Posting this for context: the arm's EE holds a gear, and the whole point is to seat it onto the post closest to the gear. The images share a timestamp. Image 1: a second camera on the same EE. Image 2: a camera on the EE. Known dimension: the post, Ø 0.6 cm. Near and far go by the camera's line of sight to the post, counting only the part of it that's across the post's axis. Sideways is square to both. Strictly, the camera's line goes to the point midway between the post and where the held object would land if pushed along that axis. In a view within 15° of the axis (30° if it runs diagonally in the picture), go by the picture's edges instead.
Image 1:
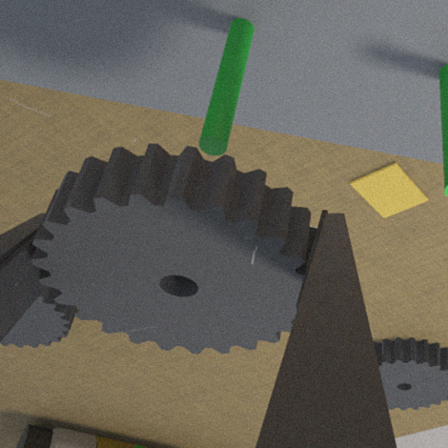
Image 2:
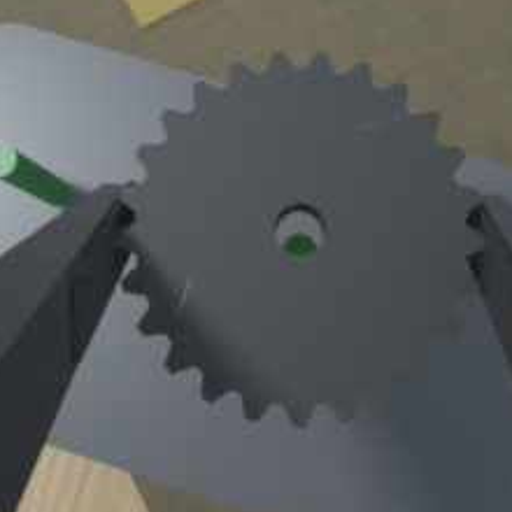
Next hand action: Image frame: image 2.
It's lined up and straight, so push it straight on.
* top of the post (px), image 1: (212, 146)
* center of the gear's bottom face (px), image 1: (191, 237)
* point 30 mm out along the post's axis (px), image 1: (184, 259)
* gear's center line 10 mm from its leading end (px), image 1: (180, 280)
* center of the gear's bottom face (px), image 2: (299, 236)
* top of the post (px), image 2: (299, 251)
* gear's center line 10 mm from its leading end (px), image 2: (299, 229)
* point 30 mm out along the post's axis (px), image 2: (300, 235)
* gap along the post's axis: 24.5 mm
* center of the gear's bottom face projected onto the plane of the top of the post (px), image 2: (298, 249)
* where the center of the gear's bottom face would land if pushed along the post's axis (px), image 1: (214, 147)
